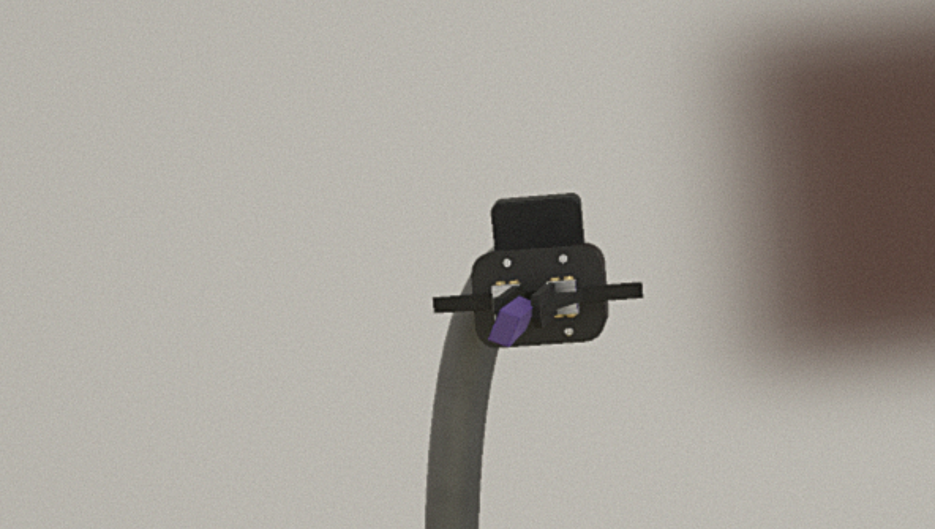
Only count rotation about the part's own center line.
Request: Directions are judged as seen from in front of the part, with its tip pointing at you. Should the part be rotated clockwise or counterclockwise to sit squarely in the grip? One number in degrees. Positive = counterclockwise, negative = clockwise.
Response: 26.9
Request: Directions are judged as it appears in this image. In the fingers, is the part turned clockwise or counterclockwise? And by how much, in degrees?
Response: Clockwise, 26.9°
